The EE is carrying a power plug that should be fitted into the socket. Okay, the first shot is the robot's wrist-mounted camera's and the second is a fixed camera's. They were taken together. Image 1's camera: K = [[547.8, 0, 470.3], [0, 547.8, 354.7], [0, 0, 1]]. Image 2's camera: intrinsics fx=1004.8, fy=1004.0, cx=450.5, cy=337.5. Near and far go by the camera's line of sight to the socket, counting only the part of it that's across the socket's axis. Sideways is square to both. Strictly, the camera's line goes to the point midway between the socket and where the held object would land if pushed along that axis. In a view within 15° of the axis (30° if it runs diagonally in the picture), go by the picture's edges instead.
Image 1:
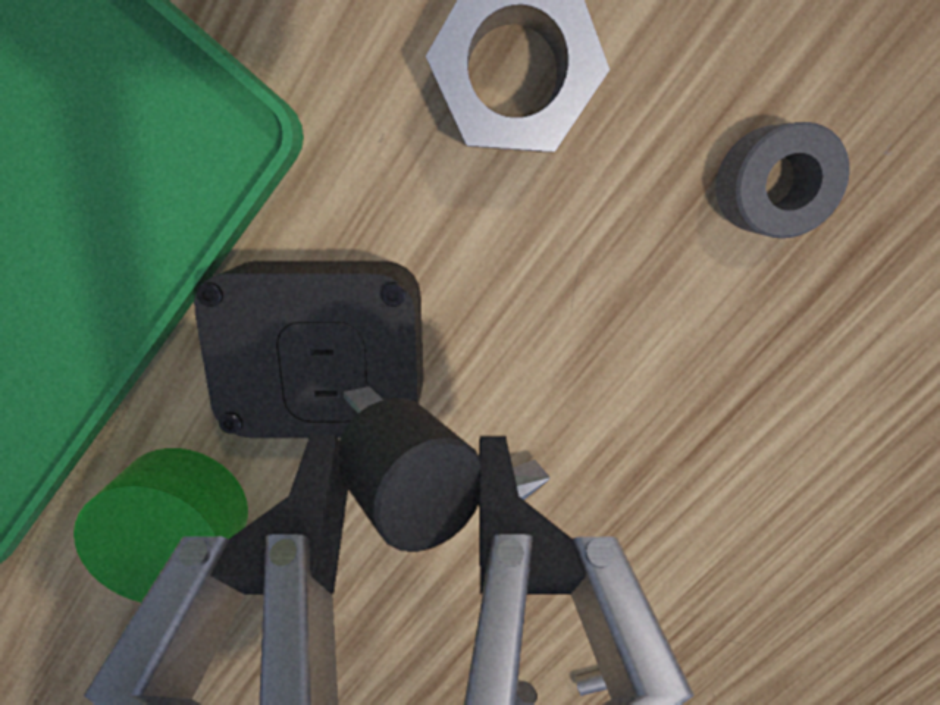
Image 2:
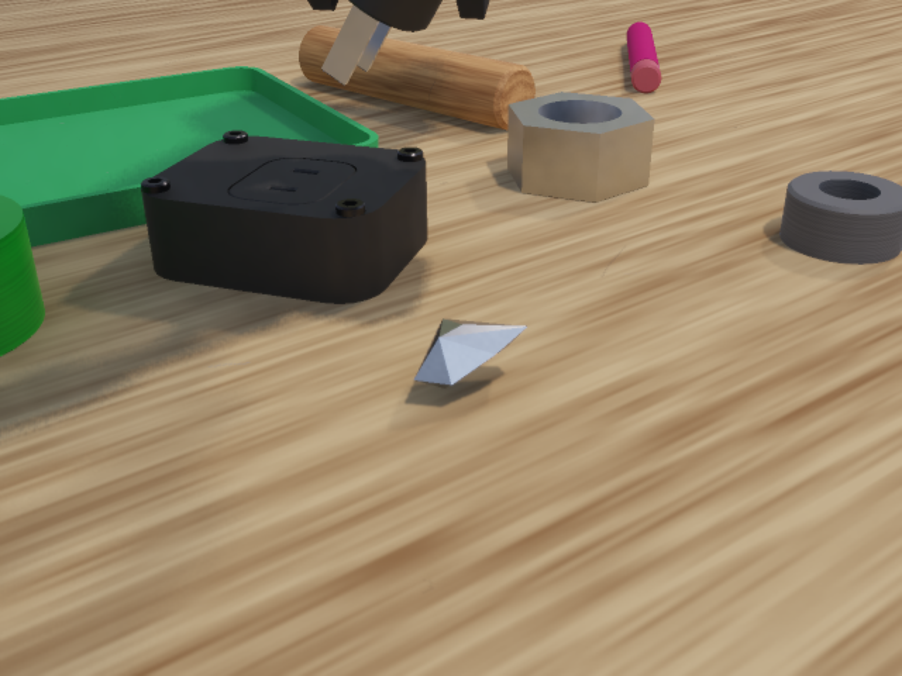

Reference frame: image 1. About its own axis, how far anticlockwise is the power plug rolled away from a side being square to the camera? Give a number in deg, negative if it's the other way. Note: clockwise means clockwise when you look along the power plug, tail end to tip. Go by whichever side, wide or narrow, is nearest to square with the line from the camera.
-34

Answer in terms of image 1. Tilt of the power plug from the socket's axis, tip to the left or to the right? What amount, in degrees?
Left, 26°

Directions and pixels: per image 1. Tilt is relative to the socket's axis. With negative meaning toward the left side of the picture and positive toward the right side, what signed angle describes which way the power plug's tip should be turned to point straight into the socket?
+26°

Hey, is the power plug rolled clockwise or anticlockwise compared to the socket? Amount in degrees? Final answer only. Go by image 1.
0°

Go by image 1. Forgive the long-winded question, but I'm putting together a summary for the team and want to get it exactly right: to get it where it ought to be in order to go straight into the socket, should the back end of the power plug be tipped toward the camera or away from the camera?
Away

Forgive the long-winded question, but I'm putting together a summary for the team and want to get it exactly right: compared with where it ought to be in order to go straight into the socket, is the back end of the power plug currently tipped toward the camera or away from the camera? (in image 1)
Toward
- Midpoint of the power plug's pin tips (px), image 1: x=357, y=415
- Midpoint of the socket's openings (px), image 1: x=323, y=373
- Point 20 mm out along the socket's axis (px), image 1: x=303, y=402
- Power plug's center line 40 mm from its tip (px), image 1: x=434, y=497
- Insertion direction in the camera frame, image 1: [0.00, -0.33, 0.94]
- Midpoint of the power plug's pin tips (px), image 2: x=345, y=70
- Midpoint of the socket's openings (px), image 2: x=293, y=179
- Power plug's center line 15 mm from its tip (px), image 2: x=374, y=13
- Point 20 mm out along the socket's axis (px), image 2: x=286, y=98
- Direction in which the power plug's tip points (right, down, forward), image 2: [-0.48, 0.68, 0.55]
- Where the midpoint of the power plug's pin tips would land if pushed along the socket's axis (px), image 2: x=351, y=186
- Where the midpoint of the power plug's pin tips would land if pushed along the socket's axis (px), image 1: x=376, y=374

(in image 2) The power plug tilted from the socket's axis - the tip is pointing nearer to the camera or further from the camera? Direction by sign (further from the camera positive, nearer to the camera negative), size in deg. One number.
14
